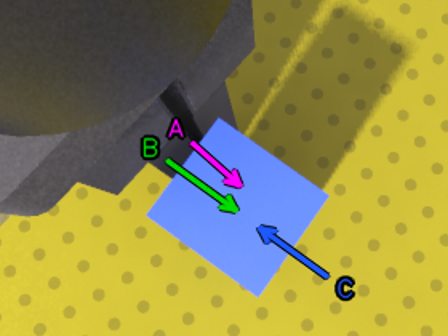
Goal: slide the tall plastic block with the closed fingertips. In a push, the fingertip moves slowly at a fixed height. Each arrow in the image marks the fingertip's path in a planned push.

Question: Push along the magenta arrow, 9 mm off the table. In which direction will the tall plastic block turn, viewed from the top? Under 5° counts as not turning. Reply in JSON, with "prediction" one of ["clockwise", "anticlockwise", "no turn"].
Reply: {"prediction": "clockwise"}
